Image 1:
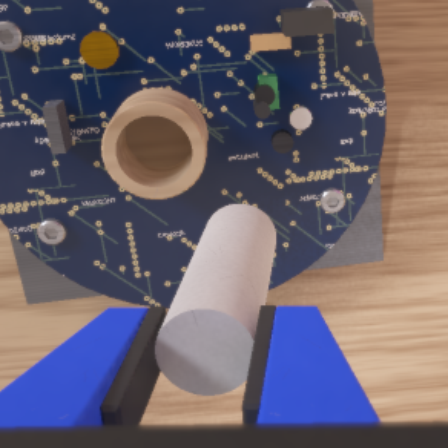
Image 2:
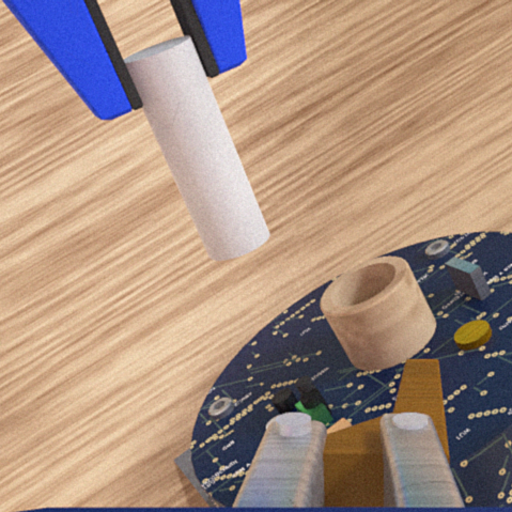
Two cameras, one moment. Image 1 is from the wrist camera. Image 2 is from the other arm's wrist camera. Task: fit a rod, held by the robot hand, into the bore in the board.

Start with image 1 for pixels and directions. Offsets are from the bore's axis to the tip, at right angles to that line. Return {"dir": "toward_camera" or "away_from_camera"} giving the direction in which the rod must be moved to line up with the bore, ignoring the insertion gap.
{"dir": "toward_camera"}
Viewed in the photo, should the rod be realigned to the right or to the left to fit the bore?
Left
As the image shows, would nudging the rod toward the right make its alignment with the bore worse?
Yes
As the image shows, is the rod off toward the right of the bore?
Yes
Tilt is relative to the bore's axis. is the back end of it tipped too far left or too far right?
left
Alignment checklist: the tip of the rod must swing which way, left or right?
left
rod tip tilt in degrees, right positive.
8
